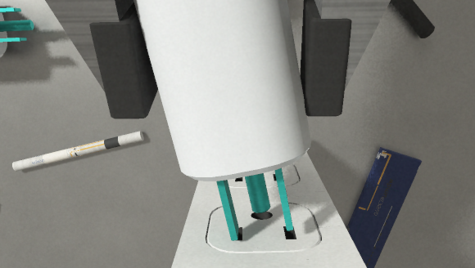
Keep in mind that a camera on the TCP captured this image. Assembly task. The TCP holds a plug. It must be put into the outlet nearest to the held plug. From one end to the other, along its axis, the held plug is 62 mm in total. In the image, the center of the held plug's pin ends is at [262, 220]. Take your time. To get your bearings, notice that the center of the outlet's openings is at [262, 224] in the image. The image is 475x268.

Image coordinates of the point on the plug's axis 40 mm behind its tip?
[225, 53]
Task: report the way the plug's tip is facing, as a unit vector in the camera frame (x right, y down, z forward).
[0.20, 0.92, 0.32]
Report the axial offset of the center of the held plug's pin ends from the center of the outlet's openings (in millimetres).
2.8 mm
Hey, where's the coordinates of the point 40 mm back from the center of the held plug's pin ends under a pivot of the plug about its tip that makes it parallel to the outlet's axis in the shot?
[260, 49]
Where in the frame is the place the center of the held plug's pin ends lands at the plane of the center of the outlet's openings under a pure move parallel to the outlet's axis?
[262, 230]
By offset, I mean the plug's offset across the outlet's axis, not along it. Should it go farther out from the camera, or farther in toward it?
Farther out from the camera, 3.6 mm.
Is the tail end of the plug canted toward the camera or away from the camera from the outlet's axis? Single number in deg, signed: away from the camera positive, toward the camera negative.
-2
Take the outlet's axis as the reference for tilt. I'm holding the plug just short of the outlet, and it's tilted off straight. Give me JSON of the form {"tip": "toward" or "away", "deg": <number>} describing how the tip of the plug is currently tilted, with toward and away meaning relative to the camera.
{"tip": "away", "deg": 2}
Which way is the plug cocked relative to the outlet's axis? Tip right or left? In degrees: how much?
right, 11 degrees
